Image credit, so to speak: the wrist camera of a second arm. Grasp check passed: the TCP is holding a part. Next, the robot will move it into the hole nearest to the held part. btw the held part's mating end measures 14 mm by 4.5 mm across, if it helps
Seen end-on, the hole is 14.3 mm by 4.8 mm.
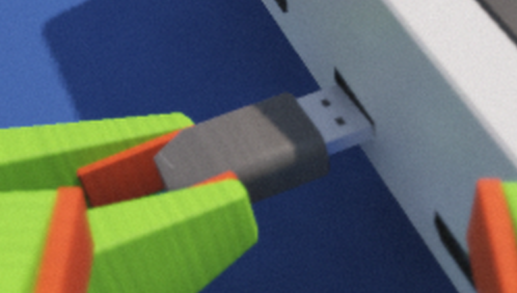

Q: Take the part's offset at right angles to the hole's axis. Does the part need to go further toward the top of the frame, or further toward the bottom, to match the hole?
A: Further toward the top
